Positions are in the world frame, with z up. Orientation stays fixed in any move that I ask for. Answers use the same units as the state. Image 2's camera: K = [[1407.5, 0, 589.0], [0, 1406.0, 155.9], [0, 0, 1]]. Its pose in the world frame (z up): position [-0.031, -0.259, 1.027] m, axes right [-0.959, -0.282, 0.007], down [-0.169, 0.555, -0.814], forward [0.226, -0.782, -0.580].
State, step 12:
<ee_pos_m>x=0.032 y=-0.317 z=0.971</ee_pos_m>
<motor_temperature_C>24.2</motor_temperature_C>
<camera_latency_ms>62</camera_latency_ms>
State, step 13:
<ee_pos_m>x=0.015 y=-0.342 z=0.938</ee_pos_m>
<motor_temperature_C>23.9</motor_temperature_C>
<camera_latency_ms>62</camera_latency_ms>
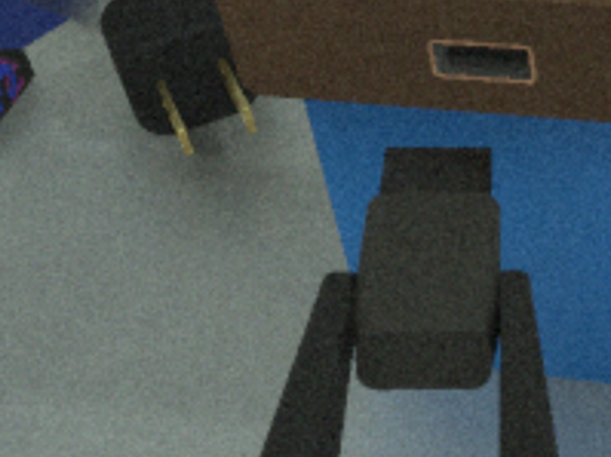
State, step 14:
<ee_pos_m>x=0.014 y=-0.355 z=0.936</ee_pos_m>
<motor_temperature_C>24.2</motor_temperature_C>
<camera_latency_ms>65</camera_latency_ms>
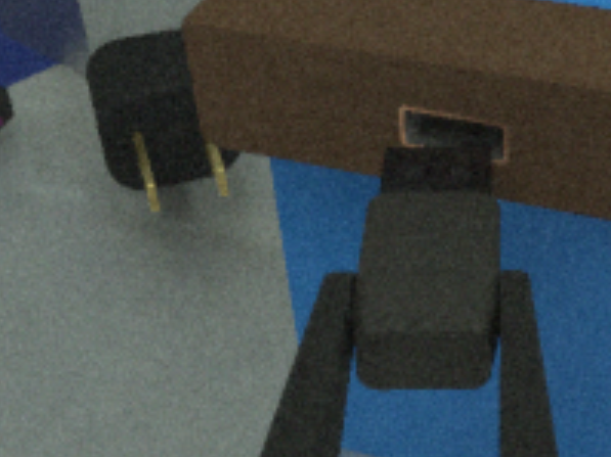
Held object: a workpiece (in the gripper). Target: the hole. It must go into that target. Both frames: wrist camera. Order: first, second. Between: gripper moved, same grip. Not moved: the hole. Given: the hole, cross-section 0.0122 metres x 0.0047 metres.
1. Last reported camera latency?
65 ms
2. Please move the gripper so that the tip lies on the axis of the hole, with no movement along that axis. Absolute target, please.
x=0.013 y=-0.355 z=0.938
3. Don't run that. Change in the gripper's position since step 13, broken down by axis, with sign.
x=-0.001 y=-0.013 z=-0.002
